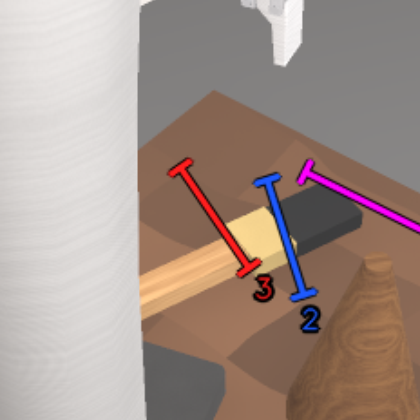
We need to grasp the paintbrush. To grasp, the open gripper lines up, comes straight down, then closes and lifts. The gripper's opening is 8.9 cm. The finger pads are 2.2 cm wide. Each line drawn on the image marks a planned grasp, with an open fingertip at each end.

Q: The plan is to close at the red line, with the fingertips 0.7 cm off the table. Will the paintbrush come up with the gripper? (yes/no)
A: no
